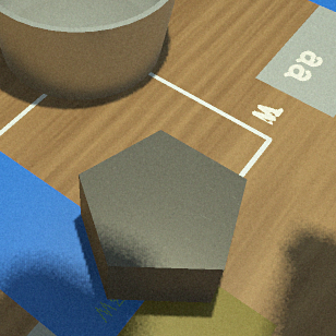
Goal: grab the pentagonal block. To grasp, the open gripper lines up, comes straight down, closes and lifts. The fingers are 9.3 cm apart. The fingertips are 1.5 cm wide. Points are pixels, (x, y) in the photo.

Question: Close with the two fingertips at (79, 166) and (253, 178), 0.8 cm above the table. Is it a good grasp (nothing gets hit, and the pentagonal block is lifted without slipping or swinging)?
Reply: No
